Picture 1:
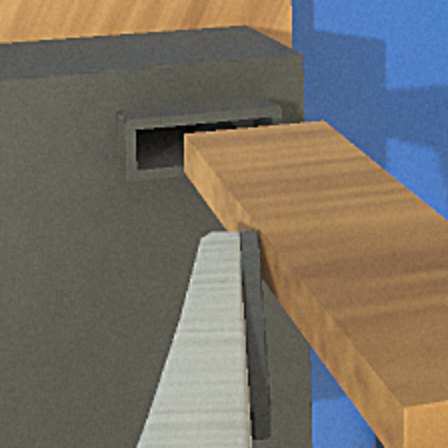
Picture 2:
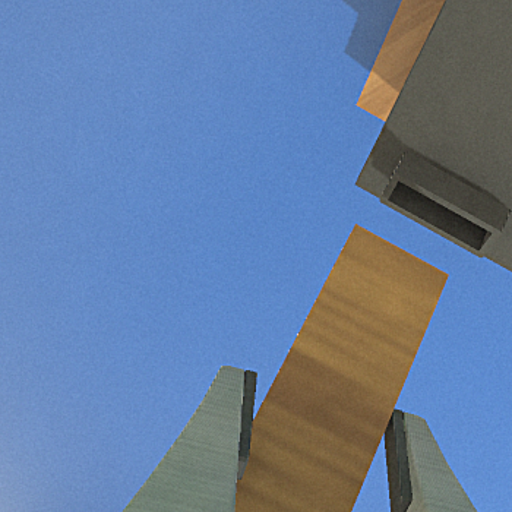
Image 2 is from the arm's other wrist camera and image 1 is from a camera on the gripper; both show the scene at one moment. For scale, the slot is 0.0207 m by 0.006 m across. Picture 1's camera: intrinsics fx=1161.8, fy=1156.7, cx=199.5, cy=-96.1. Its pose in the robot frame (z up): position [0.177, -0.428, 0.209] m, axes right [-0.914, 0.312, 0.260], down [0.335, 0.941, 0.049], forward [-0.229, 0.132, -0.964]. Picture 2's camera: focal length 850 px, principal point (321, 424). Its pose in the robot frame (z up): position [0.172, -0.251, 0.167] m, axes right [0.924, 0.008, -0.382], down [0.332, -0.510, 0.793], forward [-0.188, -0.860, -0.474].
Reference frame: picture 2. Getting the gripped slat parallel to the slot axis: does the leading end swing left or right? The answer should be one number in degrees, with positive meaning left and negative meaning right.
-1
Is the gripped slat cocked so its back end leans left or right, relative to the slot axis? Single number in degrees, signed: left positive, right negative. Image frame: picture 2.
-1
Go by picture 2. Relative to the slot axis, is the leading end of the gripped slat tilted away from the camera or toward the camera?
away
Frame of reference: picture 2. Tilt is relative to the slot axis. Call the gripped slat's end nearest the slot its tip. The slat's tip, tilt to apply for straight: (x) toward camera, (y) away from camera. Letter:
x
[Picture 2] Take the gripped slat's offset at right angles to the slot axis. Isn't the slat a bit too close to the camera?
No
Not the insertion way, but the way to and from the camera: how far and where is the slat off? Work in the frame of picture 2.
2.0 mm too far from the camera
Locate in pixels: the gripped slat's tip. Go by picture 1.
(254, 145)
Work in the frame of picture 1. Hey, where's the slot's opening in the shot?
(205, 143)
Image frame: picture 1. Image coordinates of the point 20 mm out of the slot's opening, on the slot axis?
(246, 181)
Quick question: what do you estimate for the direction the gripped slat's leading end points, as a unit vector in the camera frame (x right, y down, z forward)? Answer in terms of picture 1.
[-0.25, -0.11, 0.96]
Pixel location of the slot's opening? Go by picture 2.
(439, 216)
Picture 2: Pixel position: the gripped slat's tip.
(397, 257)
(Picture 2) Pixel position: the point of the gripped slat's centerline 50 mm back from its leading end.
(299, 467)
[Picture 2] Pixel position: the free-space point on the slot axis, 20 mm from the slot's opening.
(404, 290)
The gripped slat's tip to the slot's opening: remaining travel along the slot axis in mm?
11.9 mm
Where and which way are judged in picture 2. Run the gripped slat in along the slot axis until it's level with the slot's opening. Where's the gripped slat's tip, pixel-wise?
(418, 214)
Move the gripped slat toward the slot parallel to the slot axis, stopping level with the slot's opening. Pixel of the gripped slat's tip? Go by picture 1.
(229, 125)
